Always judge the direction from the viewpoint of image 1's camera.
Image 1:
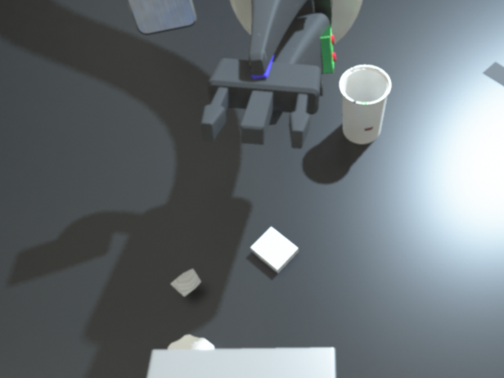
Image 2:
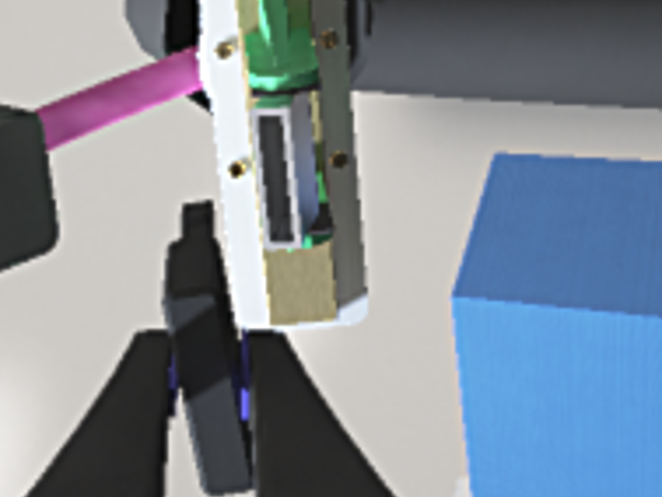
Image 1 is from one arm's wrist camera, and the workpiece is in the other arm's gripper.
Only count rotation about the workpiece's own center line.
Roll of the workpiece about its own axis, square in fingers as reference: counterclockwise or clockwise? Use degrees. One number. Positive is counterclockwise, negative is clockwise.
-10
